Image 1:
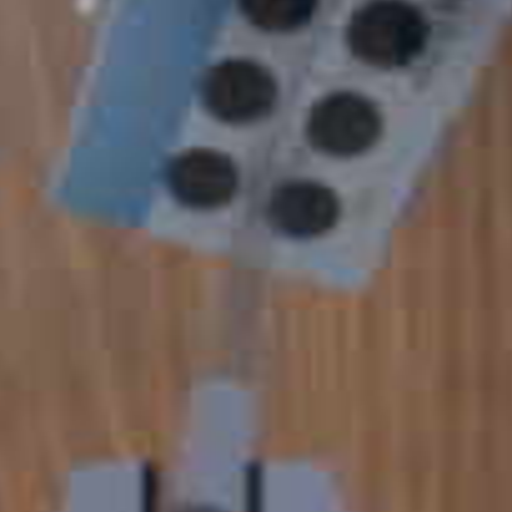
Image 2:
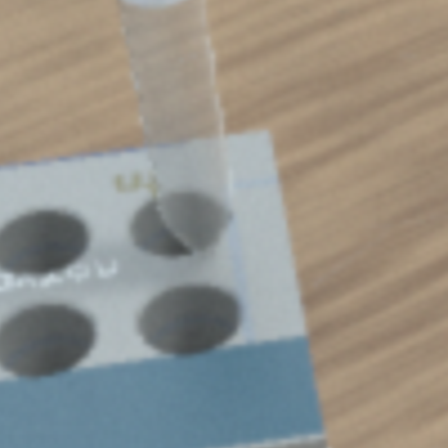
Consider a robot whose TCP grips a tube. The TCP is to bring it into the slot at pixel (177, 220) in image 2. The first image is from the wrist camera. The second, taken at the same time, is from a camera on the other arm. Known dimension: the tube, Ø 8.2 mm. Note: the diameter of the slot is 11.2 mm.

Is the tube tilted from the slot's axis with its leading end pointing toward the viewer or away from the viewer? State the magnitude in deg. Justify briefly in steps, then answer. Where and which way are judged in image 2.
If it were straight, the tube would be seen about 48° from end-on
It's seen about 42° from end-on
Its rear end leans 48 - 42 = 6° toward the viewer, so its leading end points away from the viewer
Answer: away, 6°
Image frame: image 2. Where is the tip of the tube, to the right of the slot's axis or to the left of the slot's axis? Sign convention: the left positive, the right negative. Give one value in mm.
-2.5
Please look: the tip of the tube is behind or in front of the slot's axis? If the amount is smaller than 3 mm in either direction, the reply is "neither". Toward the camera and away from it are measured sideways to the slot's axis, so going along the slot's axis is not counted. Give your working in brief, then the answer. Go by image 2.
Image 2: leading end at [205, 252], slot at [177, 220]
Image 1: leading end at [258, 214], slot at [303, 211]
Let g be the gap along the axis, d the offset away from image 2's camera, and s the offset to the right in image 2
s ≈ 2.5 mm
In image 2 it looks -4.0 mm out along the axis: 0.75 g + 0.66 d - 0.01 s = -4.0
In image 1 it looks -6.8 mm across the axis (right is positive): 0.93 d - 0.36 s = -6.8
Solving: g = 0.3 mm, d = -6.3 mm
Answer: in front
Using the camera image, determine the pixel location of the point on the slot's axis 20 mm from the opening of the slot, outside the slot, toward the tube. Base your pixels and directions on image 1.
[306, 301]
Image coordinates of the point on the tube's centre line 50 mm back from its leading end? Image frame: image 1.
[213, 462]
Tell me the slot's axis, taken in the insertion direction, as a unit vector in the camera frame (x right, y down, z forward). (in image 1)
[0.05, -0.61, 0.79]
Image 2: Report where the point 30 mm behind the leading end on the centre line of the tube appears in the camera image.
[170, 56]
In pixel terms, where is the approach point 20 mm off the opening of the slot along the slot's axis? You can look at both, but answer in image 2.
[153, 83]
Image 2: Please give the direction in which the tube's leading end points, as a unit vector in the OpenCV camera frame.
[-0.01, 0.61, 0.79]
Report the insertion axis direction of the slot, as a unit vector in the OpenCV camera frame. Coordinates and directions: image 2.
[0.01, 0.69, 0.72]
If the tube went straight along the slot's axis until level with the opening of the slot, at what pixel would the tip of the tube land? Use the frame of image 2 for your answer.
[206, 253]
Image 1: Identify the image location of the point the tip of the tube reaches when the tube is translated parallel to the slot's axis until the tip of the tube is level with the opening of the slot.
[258, 213]
